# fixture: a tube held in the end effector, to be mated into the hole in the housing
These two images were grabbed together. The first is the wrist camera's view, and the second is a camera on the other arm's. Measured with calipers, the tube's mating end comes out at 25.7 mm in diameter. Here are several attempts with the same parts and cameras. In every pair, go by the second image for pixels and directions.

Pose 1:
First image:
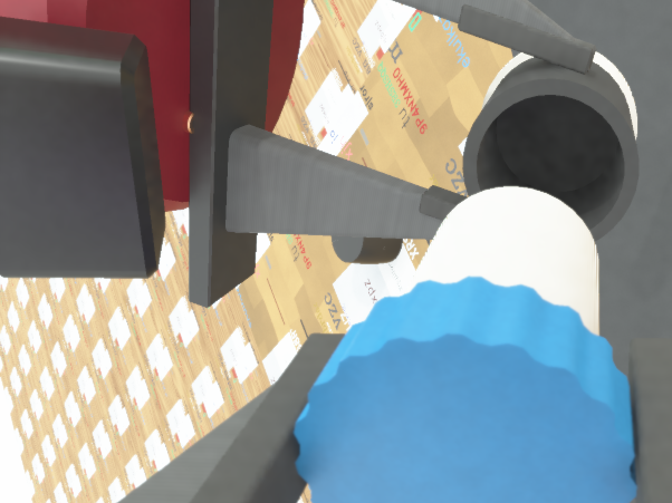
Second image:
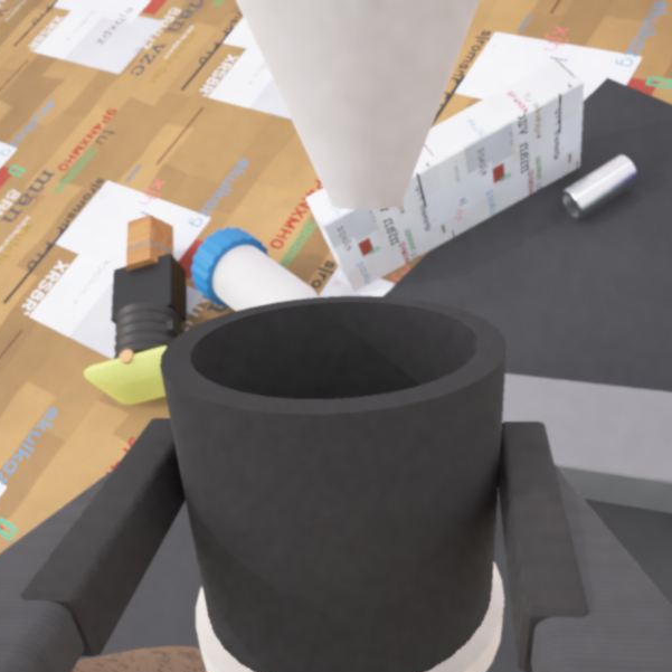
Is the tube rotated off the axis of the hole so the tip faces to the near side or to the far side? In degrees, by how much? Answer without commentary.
0 deg

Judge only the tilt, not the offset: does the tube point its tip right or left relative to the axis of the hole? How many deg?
0 deg

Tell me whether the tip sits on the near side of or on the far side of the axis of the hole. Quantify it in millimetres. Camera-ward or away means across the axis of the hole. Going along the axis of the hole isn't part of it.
Near side, 3 mm

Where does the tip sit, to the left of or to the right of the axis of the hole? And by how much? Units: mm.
Right, 4 mm

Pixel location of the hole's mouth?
[336, 341]

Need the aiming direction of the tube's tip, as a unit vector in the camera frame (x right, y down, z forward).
[0.02, 0.90, 0.43]

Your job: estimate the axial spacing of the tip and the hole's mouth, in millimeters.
14 mm

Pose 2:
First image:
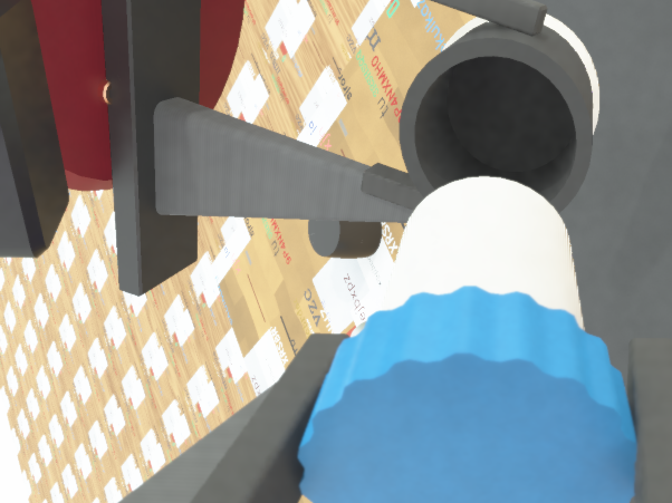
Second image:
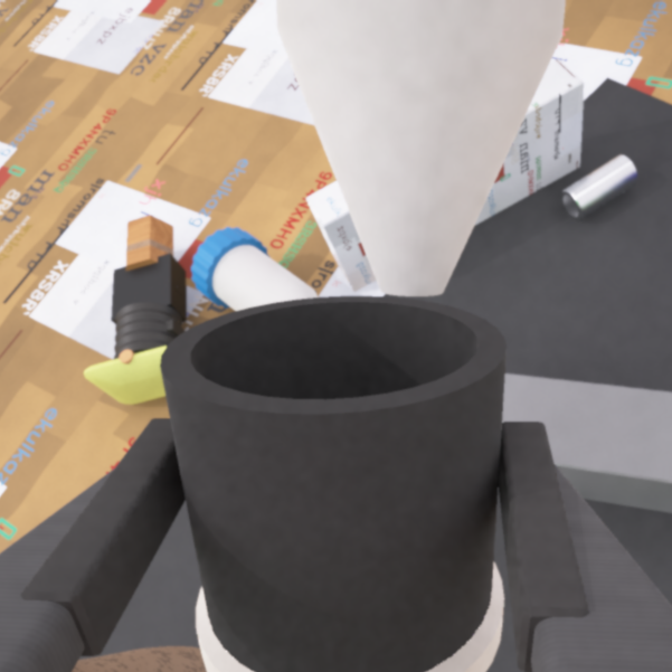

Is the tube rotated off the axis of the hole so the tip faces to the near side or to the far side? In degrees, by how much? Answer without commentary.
Near side, 7 deg

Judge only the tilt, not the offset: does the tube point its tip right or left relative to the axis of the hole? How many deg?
Left, 3 deg

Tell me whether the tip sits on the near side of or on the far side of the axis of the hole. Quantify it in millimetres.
Far side, 1 mm

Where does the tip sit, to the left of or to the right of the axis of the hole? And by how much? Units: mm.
Right, 8 mm

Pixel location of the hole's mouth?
[336, 341]

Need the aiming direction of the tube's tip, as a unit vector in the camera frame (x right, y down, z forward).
[-0.02, 0.95, 0.32]

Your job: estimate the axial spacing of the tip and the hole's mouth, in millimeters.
5 mm

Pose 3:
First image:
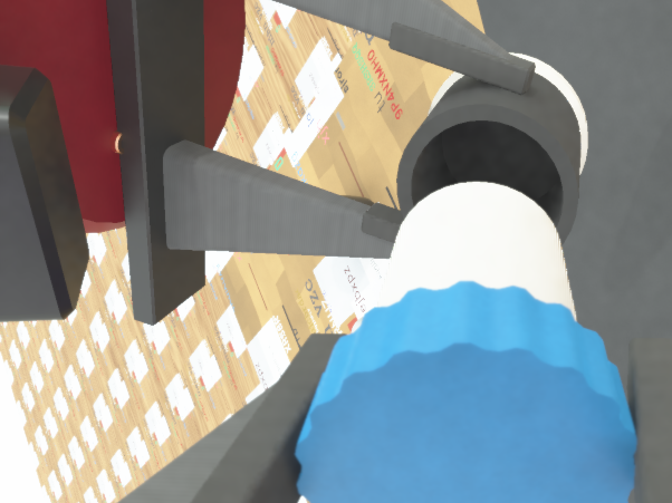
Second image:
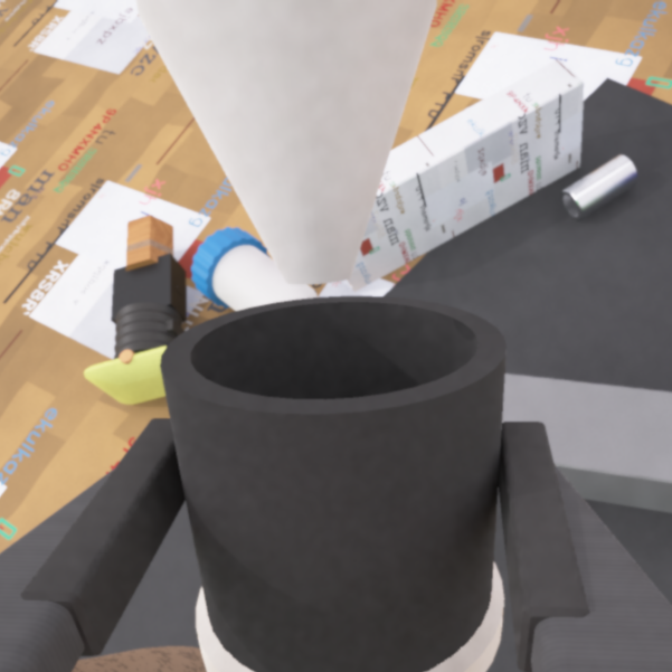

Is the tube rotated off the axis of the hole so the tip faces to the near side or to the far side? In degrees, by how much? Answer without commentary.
Near side, 8 deg

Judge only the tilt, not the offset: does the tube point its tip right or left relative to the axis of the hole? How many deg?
Right, 2 deg

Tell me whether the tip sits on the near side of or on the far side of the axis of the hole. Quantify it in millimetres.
0 mm

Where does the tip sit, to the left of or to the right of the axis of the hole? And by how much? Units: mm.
Left, 1 mm

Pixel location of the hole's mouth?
[336, 341]

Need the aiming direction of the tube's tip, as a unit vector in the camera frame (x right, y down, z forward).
[0.06, 0.95, 0.32]

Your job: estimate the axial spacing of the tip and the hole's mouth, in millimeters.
7 mm

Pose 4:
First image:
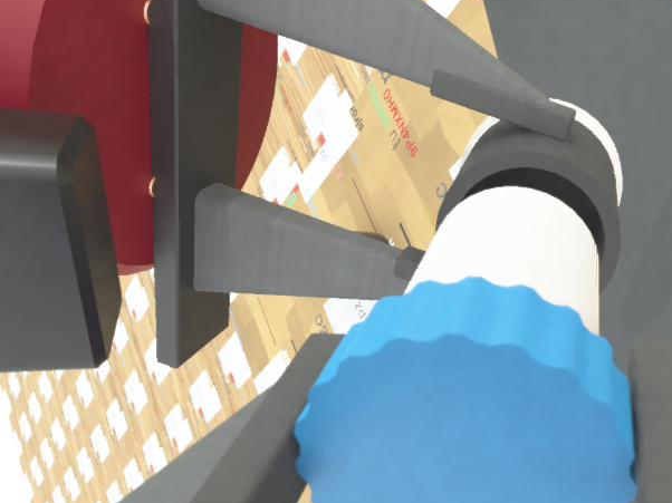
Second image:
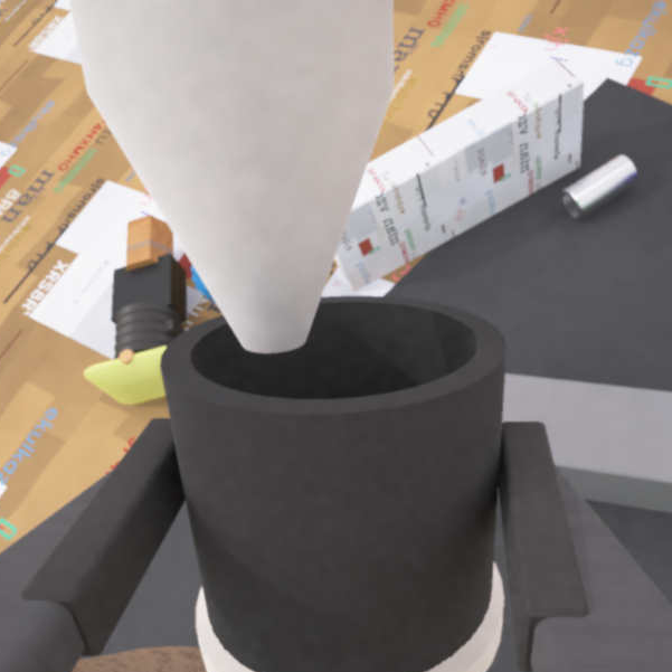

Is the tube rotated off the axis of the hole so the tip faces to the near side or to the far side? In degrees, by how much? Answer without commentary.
0 deg

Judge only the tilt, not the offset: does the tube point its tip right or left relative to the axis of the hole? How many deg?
0 deg

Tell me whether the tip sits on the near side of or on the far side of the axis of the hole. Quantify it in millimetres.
0 mm

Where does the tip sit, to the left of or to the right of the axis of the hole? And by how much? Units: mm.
Left, 6 mm

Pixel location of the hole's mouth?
[336, 341]

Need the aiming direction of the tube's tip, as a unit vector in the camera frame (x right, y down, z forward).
[0.02, 0.90, 0.43]

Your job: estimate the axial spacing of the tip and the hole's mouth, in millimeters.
0 mm

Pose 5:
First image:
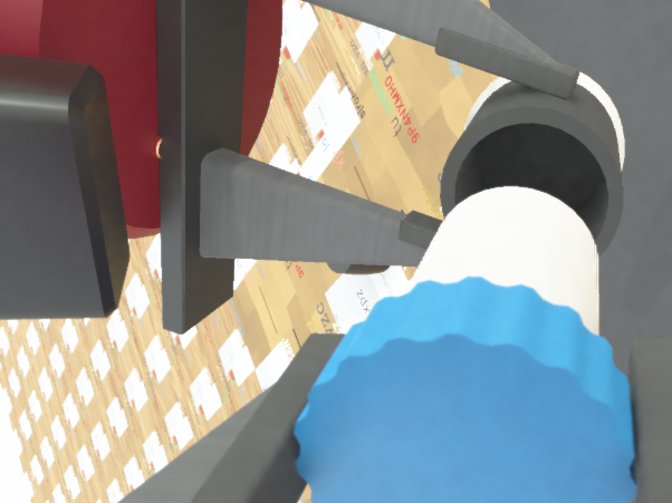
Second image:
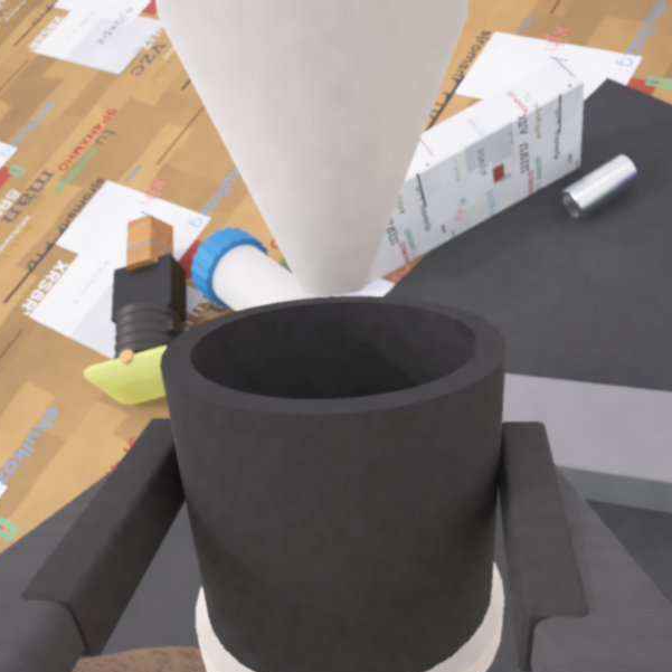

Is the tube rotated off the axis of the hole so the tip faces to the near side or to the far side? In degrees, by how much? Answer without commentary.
0 deg

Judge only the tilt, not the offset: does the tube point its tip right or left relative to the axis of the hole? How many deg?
0 deg

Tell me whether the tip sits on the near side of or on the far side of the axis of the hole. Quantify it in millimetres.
0 mm

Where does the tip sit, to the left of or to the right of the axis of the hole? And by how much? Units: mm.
0 mm

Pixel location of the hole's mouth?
[336, 341]

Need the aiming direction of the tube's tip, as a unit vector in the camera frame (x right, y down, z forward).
[0.02, 0.90, 0.43]

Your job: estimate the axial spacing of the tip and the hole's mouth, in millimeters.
6 mm

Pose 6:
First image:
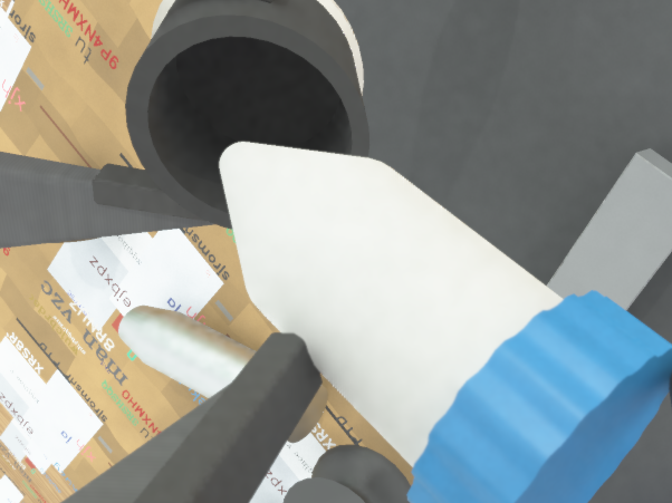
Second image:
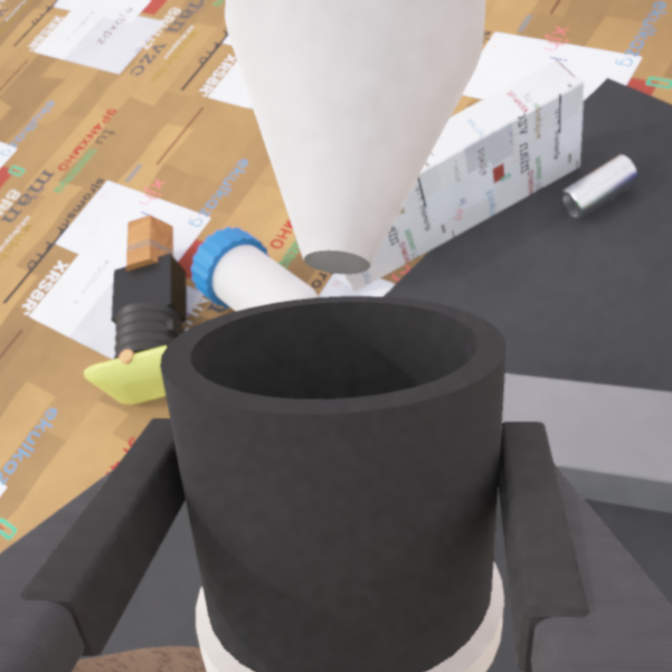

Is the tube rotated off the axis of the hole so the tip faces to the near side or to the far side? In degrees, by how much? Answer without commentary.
Near side, 33 deg

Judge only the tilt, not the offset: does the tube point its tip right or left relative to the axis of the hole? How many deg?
Left, 8 deg

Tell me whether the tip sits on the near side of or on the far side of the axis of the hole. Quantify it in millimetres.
Near side, 2 mm

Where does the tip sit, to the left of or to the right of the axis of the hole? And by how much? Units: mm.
Right, 1 mm

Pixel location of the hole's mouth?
[336, 341]

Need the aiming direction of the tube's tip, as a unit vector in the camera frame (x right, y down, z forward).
[-0.07, 0.99, -0.13]

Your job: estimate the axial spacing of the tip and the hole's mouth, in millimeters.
9 mm
